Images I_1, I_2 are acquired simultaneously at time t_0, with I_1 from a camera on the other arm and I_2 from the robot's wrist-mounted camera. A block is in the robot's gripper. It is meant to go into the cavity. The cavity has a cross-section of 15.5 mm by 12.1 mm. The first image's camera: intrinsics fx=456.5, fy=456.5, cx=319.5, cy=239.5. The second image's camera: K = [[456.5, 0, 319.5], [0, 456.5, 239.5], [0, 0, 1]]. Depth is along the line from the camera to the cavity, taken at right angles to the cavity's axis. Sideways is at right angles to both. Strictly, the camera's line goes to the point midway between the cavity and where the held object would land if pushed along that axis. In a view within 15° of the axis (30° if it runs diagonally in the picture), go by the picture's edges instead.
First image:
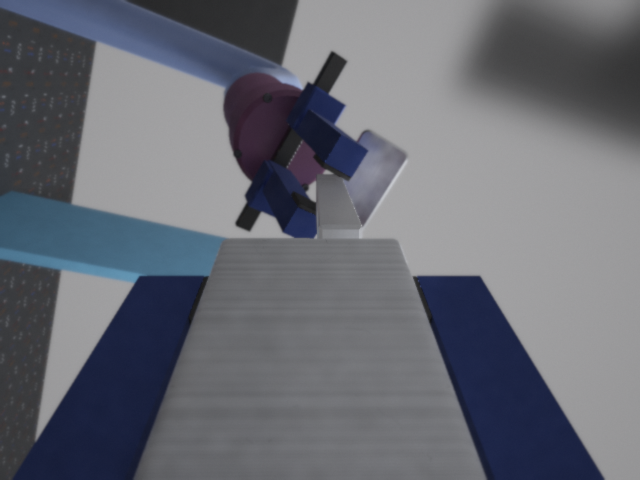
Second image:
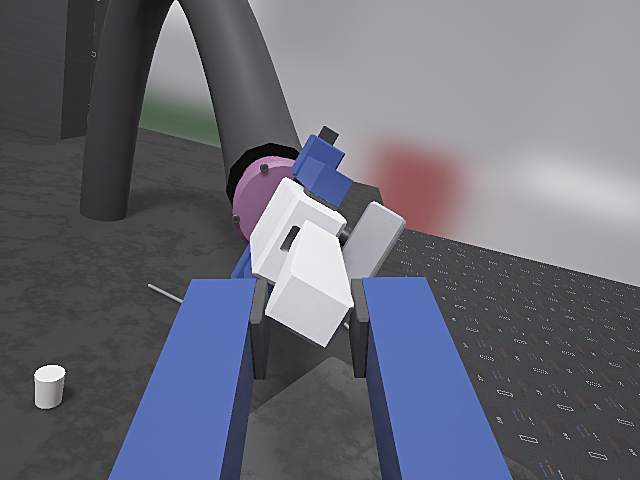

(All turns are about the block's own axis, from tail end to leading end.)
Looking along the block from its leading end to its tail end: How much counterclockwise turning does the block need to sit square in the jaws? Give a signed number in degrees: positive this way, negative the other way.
-31
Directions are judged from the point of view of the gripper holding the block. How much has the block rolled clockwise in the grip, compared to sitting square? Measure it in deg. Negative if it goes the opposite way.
31
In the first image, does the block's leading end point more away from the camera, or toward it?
Toward
